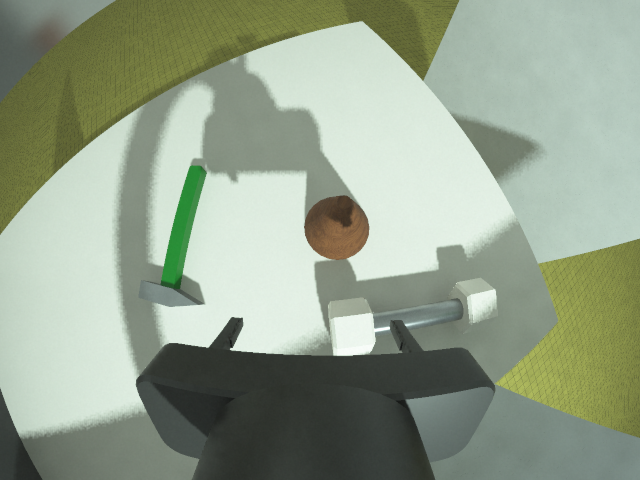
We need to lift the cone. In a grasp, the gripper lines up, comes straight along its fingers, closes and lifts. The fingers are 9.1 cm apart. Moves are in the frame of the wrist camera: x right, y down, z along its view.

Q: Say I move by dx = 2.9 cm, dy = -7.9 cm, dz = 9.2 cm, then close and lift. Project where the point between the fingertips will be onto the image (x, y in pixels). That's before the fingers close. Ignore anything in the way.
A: (349, 210)

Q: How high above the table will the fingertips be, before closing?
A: 5.2 cm

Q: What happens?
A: It's held firmly, and lifts cleanly.

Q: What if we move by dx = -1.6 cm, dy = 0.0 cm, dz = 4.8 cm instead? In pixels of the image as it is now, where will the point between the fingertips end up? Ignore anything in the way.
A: (297, 305)

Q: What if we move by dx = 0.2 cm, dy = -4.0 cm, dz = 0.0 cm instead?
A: (319, 259)

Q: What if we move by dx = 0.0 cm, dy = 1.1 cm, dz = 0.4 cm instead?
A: (316, 338)

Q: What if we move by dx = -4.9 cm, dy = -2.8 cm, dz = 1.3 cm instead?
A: (241, 275)
